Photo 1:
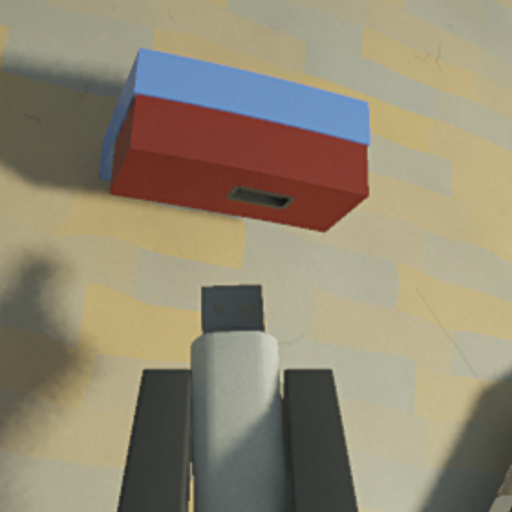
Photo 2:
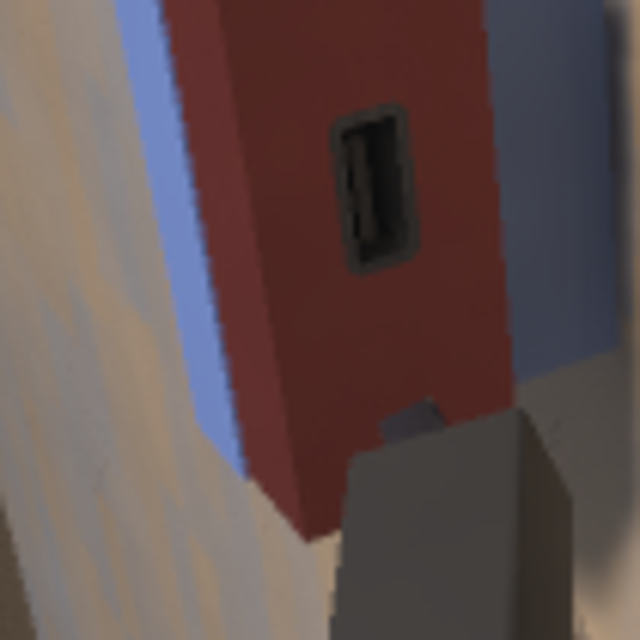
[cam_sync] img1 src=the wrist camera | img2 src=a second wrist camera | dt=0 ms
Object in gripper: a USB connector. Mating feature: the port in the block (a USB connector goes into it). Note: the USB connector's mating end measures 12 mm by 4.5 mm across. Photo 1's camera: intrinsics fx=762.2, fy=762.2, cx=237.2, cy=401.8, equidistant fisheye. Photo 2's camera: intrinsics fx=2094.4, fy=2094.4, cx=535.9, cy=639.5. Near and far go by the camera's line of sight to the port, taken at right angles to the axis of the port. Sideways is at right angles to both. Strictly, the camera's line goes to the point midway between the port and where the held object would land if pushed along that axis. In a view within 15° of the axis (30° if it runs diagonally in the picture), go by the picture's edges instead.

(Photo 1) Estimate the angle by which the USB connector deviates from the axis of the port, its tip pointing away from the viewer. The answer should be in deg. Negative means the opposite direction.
14
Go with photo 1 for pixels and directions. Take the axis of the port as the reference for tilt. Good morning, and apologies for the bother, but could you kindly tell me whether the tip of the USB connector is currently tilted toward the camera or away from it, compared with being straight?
Away
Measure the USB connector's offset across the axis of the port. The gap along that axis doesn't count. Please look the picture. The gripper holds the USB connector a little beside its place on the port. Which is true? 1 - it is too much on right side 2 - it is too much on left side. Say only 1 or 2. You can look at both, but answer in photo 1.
2
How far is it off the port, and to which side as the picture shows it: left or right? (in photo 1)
5.5 mm to the left
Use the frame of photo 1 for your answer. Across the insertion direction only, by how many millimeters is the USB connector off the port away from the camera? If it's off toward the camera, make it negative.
-11.5 mm
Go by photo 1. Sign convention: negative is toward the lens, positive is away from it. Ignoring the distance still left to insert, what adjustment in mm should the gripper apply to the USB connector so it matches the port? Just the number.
11.5
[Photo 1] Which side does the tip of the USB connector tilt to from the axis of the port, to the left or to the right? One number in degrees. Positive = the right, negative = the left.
-4
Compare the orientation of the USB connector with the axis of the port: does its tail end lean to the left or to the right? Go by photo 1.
Right
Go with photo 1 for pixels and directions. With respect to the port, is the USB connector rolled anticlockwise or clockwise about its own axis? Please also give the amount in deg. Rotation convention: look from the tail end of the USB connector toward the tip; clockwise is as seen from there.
20° anticlockwise
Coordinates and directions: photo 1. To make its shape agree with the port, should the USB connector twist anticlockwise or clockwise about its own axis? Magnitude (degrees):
20° clockwise
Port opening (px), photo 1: (260, 197)
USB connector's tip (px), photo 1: (231, 290)
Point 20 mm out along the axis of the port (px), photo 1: (258, 280)
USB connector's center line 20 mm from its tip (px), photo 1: (235, 380)
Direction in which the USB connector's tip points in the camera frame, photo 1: [-0.04, -0.91, 0.42]
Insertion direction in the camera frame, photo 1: [0.03, -0.98, 0.20]
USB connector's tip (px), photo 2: (436, 464)
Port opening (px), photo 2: (376, 190)
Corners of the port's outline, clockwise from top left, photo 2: (340, 129), (394, 113), (410, 248), (358, 265)
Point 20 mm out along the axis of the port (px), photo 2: (490, 289)
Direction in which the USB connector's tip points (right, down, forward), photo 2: [-0.26, -0.61, 0.75]
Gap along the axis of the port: 26.6 mm
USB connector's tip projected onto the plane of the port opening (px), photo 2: (293, 316)
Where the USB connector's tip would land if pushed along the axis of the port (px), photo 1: (236, 172)
